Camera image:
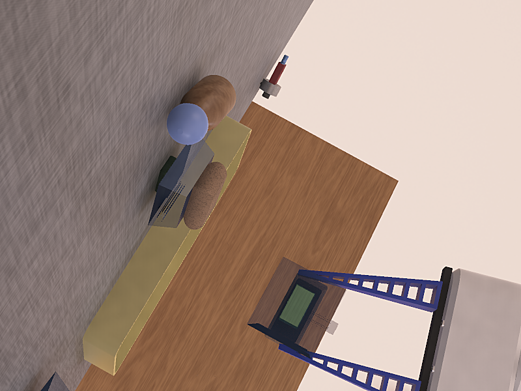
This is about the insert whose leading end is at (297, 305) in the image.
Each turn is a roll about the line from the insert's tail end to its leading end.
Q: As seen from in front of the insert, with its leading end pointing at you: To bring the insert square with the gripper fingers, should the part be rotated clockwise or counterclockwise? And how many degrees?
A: counterclockwise, 13°
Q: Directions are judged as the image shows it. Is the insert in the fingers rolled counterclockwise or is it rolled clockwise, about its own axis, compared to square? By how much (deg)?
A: clockwise, 13°
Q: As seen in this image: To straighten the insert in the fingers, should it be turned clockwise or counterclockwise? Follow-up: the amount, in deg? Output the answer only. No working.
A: counterclockwise, 13°
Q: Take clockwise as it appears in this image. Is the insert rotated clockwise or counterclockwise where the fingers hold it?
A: clockwise
